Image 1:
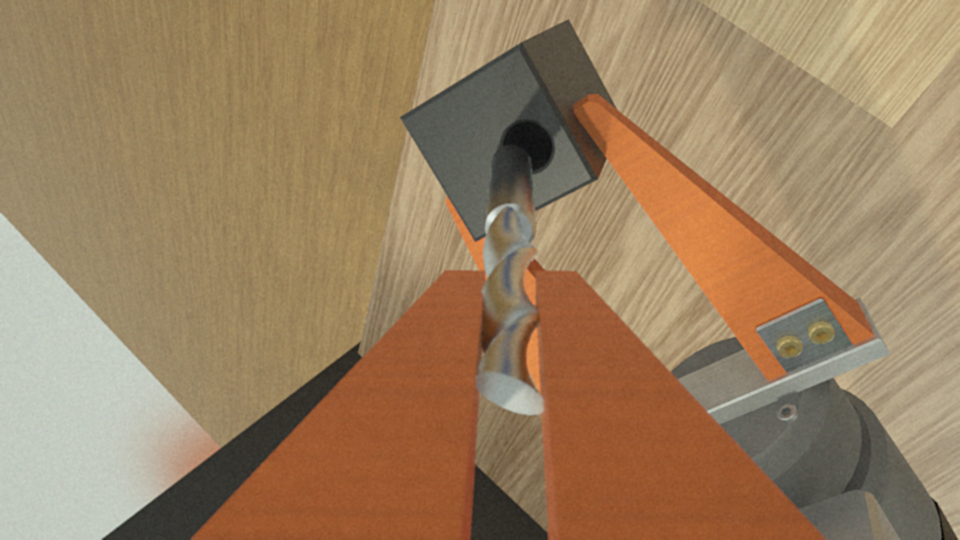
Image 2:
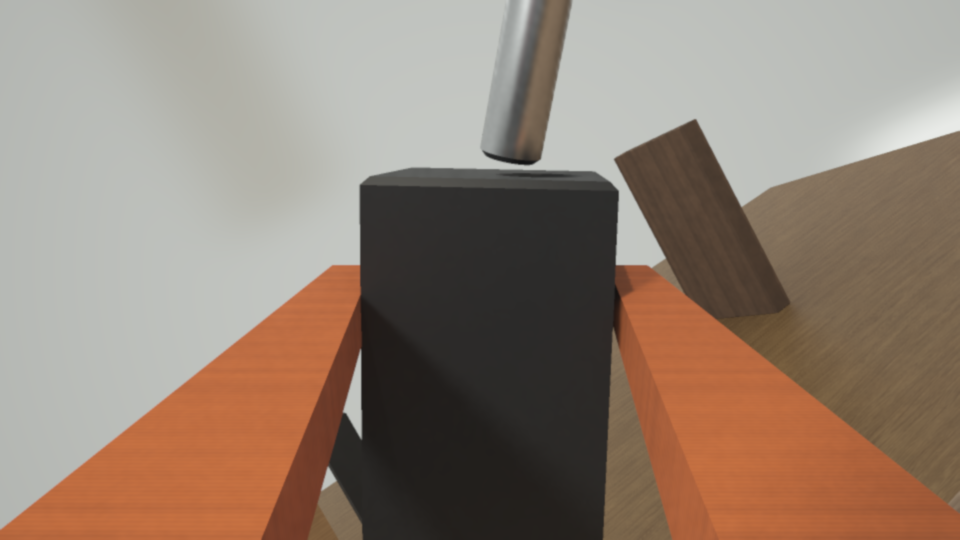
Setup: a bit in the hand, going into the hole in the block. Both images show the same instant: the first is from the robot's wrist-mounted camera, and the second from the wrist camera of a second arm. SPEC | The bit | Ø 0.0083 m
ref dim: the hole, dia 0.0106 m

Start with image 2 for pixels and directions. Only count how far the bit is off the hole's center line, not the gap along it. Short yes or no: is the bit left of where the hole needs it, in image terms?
Yes

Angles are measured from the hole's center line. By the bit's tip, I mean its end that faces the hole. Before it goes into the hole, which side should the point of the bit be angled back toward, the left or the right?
It should be angled back toward the right.

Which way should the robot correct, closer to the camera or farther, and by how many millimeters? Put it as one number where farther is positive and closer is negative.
+1.0 mm

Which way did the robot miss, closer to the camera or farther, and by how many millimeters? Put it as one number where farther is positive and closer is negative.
-1.0 mm

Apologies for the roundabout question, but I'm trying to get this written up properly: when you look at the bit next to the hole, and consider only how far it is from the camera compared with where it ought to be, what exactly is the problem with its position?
It's too close to the camera

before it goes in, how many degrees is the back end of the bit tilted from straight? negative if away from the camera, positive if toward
+8°
